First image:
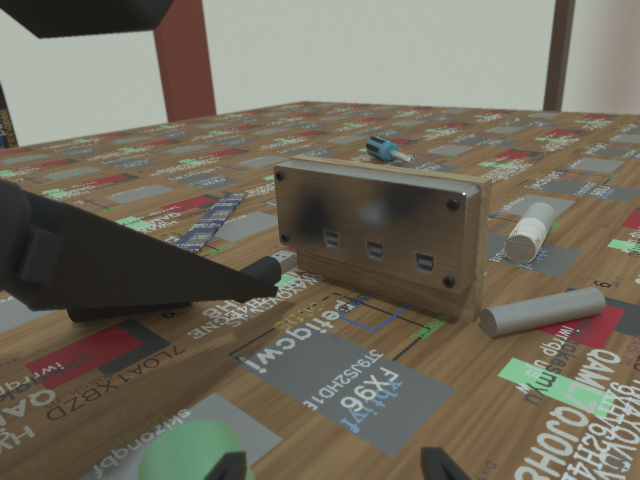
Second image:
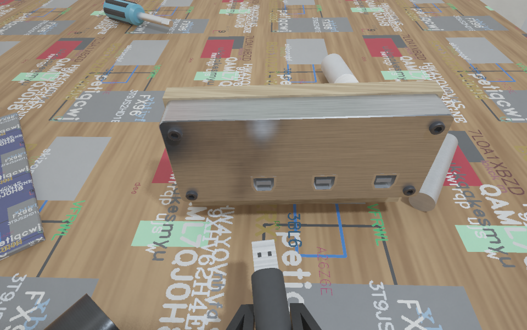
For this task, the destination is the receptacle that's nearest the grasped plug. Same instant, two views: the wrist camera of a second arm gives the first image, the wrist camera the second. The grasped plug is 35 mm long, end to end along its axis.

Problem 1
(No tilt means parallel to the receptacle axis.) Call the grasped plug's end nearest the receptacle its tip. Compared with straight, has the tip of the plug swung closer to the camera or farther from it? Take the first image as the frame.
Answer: farther
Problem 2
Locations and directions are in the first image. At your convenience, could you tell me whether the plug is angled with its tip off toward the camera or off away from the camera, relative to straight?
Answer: Away
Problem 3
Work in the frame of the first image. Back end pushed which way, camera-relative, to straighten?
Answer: Away from the camera.
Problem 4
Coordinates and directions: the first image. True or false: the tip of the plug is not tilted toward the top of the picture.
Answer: False
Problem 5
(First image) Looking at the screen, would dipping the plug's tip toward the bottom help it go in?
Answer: Yes
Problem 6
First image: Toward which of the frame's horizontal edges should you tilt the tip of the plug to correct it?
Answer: Toward the bottom edge
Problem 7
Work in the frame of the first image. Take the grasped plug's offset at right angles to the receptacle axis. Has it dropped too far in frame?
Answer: No
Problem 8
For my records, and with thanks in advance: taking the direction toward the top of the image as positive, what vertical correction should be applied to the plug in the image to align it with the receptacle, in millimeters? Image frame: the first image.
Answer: -0.9 mm
